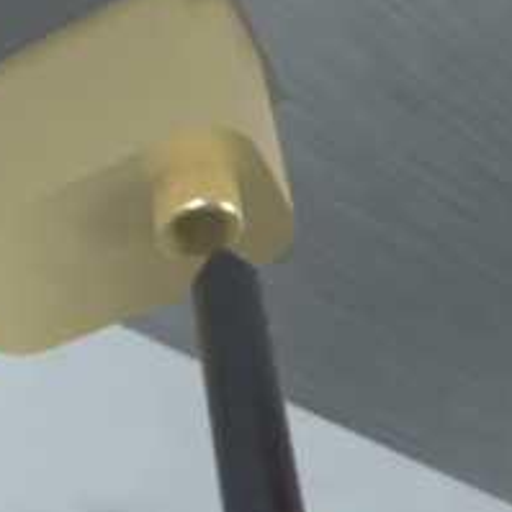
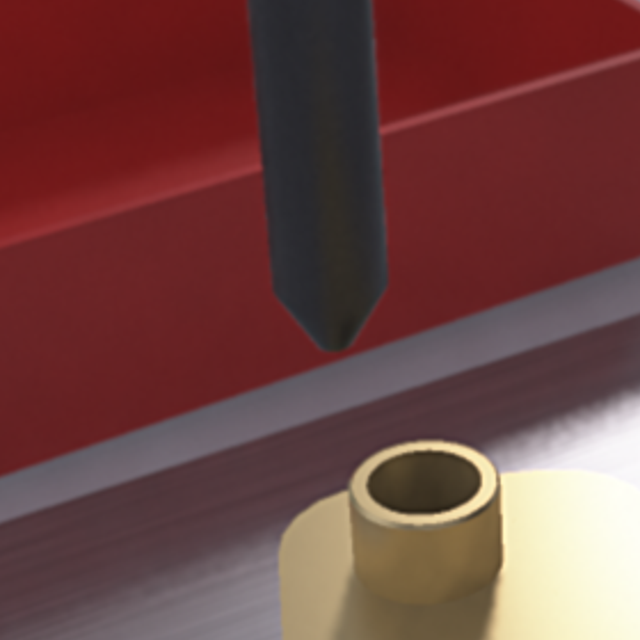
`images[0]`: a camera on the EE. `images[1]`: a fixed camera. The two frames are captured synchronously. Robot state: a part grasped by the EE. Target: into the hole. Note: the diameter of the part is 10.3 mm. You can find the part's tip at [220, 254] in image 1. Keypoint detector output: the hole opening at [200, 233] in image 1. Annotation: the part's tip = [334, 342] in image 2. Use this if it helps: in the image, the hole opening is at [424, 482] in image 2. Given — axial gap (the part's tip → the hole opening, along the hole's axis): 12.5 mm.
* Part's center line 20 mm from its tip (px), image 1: [238, 359]
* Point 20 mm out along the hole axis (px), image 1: [215, 329]
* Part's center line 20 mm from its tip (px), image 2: [320, 141]
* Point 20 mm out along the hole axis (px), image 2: [413, 289]
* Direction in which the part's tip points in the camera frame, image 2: [0.02, 0.88, 0.48]
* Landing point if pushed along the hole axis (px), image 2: [343, 459]
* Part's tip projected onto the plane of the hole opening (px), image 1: [210, 194]

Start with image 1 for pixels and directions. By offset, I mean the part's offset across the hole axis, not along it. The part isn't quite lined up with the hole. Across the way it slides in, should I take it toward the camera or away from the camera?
away

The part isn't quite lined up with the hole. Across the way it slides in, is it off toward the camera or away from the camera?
toward

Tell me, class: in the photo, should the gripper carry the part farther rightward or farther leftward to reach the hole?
It should carry it farther leftward.

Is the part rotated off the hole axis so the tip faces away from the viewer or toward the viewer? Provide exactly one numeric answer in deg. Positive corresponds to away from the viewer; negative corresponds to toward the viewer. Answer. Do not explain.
0
